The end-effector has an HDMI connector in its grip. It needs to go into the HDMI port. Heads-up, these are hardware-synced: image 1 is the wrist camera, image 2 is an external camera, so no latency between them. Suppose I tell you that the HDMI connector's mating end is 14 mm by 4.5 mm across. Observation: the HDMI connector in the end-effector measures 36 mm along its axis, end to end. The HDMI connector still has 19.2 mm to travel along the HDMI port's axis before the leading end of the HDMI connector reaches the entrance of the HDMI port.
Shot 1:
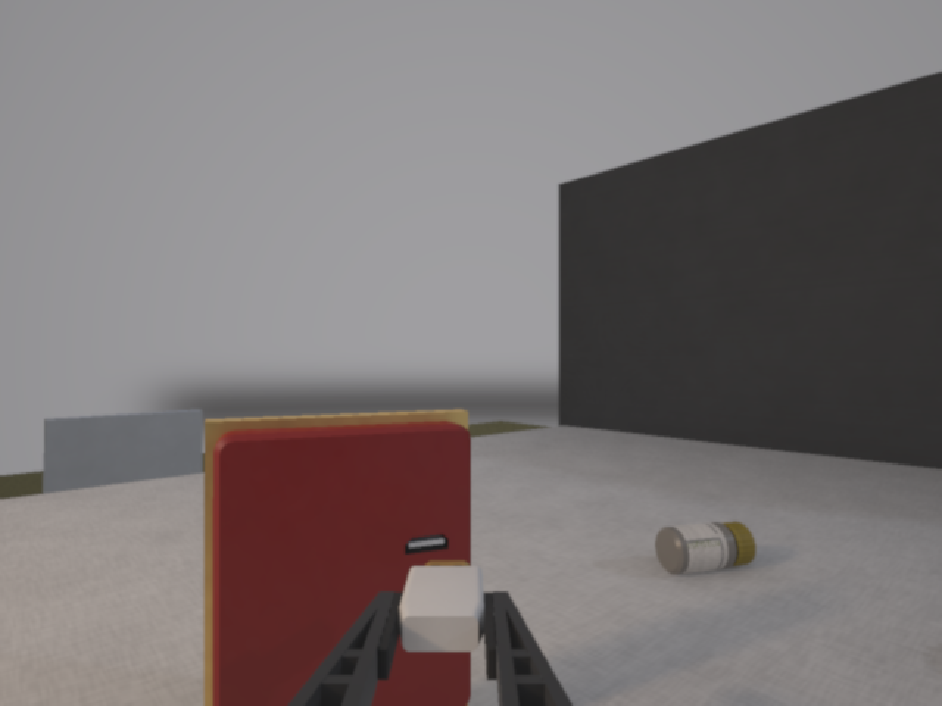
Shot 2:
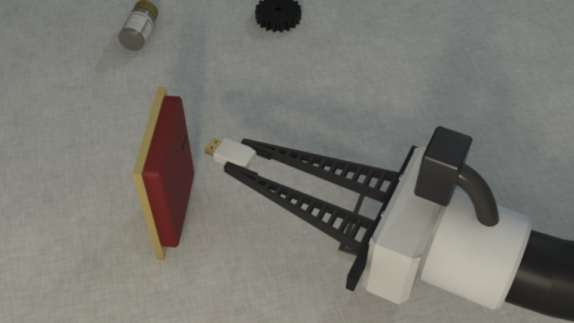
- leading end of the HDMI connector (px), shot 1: (447, 569)
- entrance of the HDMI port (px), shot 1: (427, 543)
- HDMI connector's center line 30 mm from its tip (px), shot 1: (441, 620)
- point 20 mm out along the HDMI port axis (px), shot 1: (448, 566)
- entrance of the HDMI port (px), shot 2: (183, 142)
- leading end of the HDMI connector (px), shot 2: (209, 144)
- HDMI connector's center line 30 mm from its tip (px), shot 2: (243, 158)
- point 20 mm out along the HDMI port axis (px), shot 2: (210, 143)
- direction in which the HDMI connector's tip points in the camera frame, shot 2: [-0.90, -0.35, 0.28]
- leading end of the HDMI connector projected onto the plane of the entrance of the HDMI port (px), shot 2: (184, 143)
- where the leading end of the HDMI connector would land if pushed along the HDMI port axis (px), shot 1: (427, 547)
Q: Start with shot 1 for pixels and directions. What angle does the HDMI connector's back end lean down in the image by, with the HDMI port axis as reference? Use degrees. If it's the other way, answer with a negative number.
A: 0
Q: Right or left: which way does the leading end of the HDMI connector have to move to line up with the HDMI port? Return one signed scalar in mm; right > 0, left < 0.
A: 0
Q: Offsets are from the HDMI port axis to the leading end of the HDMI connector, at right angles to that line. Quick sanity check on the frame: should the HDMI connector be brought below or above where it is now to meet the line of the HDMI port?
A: Above
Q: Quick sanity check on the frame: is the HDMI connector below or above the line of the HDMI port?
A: Below
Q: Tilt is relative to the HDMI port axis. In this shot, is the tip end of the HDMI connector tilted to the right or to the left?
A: It's tilted to the right.
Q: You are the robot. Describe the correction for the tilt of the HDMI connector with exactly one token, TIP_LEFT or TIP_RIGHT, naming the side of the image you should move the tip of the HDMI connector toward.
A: TIP_LEFT
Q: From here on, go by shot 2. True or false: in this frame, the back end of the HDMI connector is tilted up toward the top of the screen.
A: False
